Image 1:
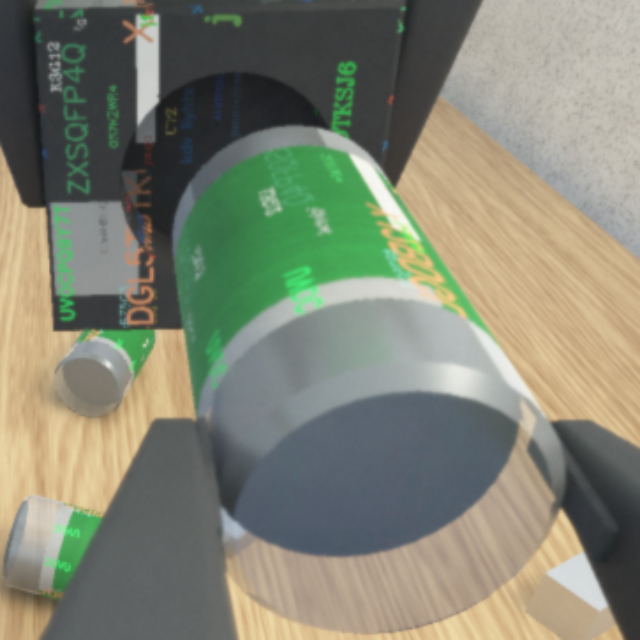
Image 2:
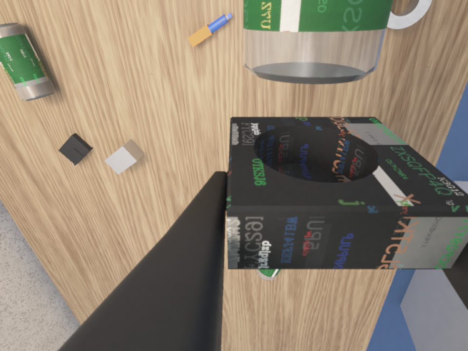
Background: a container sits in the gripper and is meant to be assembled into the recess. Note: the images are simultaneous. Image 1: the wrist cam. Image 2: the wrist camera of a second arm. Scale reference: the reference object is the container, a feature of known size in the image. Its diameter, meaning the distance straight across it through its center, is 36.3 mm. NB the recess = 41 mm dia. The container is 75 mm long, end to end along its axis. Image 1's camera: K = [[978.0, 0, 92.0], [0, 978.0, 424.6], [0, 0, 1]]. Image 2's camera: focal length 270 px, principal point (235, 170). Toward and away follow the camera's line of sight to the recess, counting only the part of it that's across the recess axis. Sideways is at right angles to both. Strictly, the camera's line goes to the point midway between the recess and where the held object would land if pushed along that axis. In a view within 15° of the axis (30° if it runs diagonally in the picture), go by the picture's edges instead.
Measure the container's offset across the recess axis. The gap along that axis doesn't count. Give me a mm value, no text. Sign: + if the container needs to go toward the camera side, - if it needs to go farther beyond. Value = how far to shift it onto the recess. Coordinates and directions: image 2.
-2.4
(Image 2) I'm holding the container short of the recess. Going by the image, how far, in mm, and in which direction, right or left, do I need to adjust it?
5.9 mm, right
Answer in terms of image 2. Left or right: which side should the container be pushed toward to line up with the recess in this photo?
right
